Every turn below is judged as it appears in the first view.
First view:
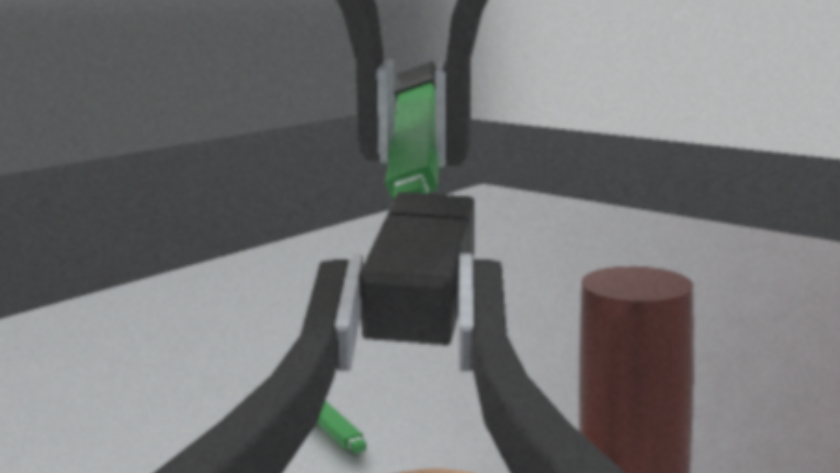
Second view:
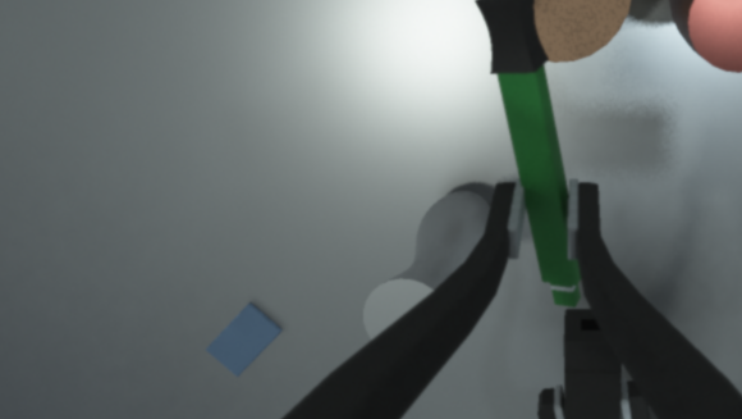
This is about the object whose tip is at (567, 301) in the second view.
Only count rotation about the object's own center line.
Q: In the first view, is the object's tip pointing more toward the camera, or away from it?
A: Toward
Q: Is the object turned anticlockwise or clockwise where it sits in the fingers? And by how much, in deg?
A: Anticlockwise, 20 degrees
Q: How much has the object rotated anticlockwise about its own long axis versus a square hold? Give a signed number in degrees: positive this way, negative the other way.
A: 20
